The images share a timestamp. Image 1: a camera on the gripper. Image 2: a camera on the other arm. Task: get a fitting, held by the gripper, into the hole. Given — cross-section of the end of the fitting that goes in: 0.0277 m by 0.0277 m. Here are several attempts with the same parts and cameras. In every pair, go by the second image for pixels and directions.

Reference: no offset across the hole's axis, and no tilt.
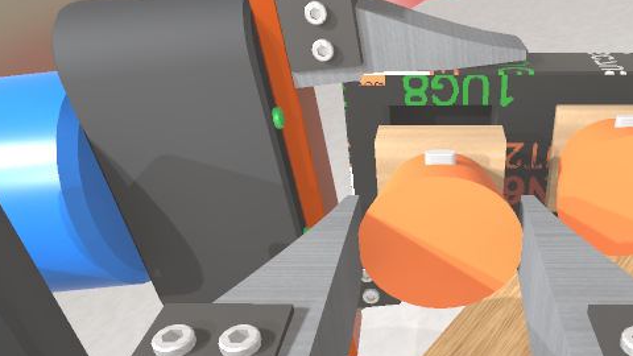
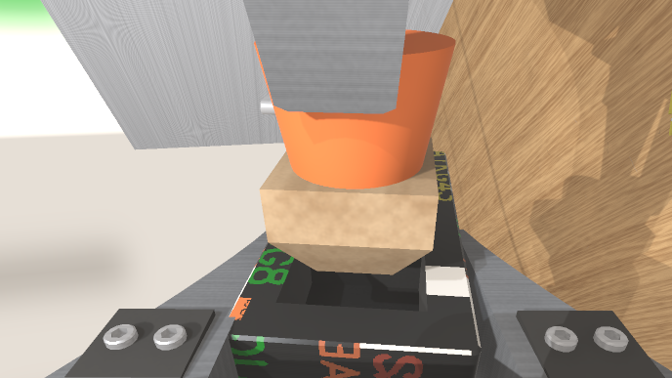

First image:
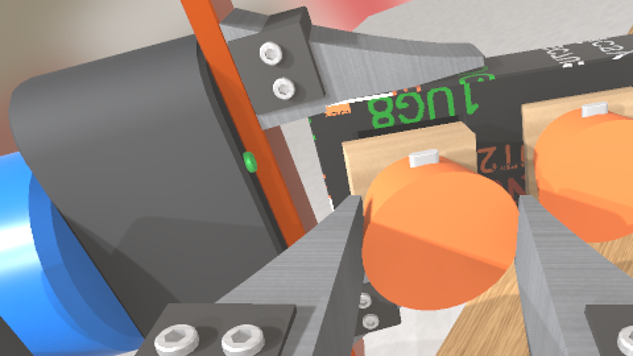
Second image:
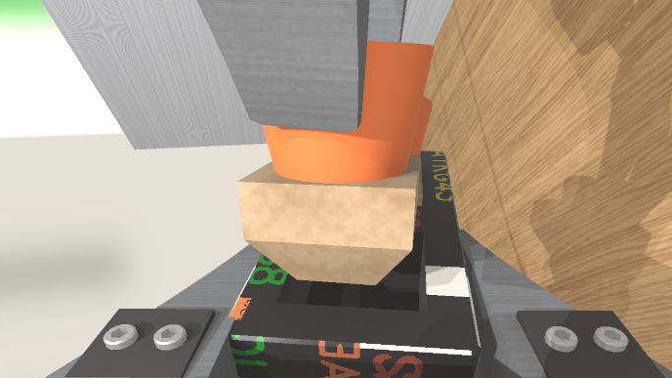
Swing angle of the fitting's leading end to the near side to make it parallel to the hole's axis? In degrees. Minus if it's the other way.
-10

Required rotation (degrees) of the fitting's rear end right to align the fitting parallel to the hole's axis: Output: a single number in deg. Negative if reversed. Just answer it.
-1

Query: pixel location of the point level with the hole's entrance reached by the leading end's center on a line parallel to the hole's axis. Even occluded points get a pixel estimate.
(343, 274)

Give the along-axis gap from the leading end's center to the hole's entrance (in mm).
2.2 mm

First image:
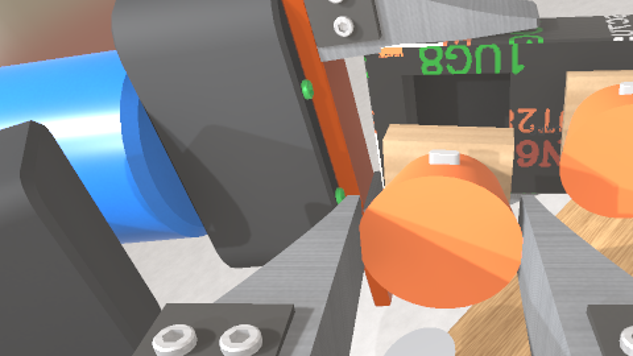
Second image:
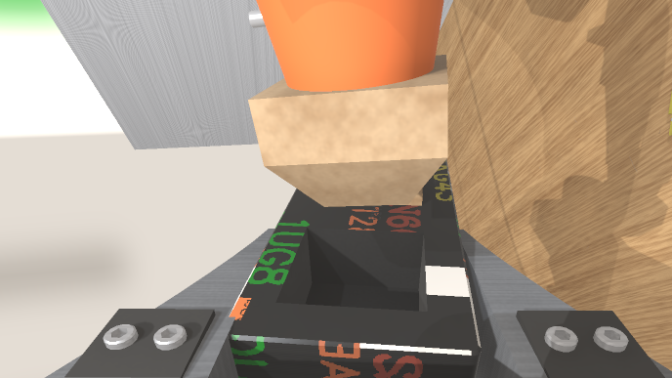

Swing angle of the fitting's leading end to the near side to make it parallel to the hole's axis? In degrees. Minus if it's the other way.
-2

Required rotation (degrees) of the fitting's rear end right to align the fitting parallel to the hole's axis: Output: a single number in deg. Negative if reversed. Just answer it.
6

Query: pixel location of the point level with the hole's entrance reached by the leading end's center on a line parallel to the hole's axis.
(370, 263)

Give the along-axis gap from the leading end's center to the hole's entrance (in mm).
17.2 mm

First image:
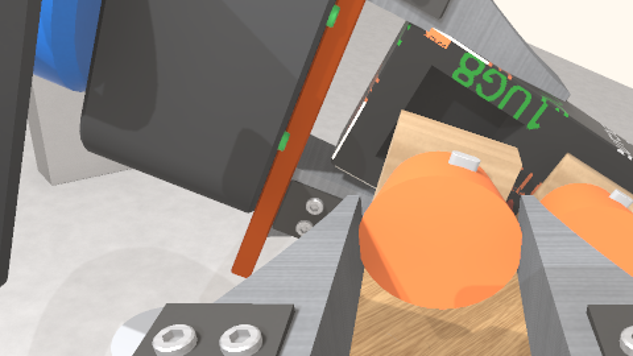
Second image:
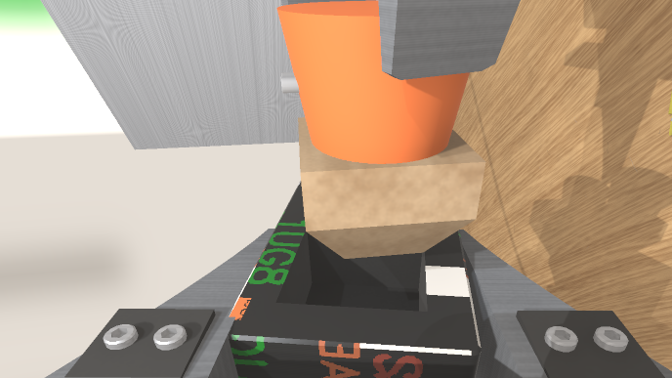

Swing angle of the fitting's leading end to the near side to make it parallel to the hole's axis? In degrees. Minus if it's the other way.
0

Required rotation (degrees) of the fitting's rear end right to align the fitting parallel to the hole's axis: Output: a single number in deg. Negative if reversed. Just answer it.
0

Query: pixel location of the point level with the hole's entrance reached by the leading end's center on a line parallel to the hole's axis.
(377, 265)

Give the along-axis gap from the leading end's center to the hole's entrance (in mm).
7.3 mm
